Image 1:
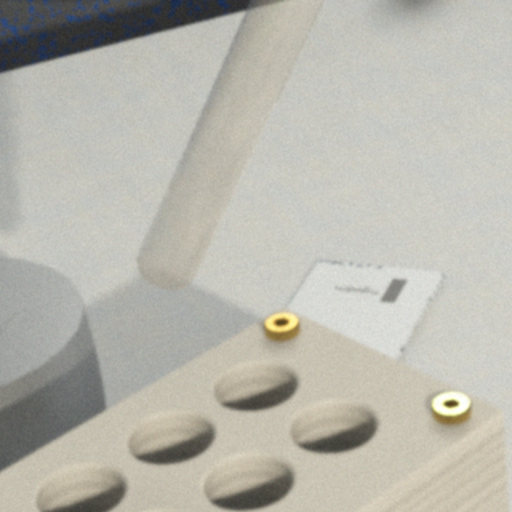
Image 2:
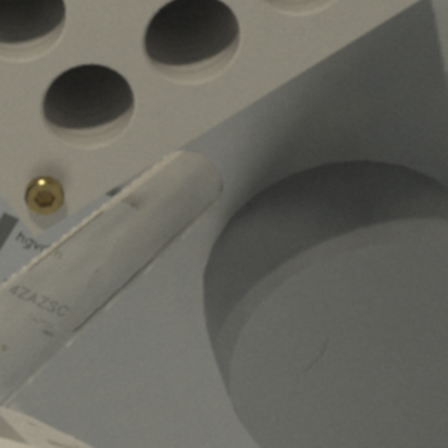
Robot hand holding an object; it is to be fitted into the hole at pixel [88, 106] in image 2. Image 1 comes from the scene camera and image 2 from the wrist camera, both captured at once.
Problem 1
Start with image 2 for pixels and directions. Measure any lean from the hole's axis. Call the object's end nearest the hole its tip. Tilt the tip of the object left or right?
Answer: Left
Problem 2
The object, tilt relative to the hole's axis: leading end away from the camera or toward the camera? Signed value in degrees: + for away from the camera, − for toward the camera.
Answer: 17
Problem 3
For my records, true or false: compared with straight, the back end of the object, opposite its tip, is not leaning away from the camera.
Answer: True
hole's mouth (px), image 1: (255, 385)
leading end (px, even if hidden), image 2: (189, 182)
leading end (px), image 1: (163, 271)
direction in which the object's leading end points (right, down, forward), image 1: [-0.38, 0.77, 0.51]
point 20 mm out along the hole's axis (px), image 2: (99, 169)
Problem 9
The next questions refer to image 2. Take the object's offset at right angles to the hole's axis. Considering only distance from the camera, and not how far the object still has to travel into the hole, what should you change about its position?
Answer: Move it closer to the camera
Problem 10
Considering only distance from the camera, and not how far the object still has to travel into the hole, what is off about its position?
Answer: It is too far from the camera
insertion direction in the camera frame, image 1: [0.09, 0.88, 0.47]
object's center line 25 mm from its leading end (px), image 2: (120, 241)
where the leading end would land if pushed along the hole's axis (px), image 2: (169, 110)
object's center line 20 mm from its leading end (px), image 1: (210, 169)
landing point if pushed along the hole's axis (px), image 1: (181, 394)
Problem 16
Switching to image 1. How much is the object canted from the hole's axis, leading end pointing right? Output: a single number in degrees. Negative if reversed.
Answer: -27
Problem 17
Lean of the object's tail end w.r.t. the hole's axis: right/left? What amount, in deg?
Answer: right, 27°
